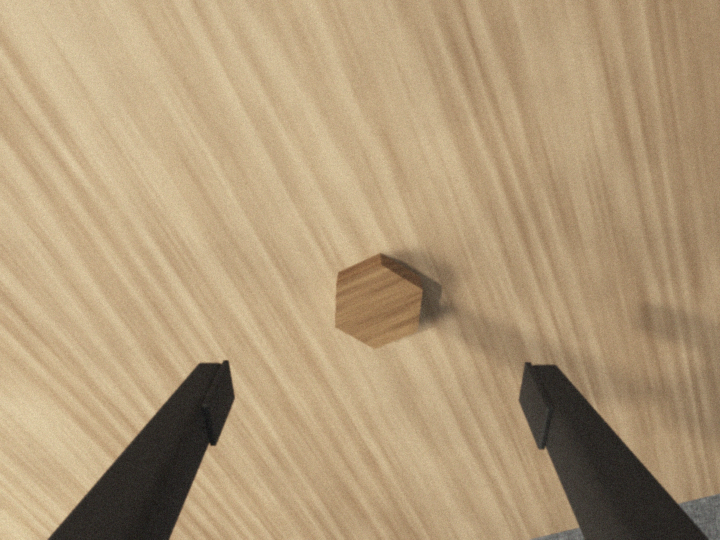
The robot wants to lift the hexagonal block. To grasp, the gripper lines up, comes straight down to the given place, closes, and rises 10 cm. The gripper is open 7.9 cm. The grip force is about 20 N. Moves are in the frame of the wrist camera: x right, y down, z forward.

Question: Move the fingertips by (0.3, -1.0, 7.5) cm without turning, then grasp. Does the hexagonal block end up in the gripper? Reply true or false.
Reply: false
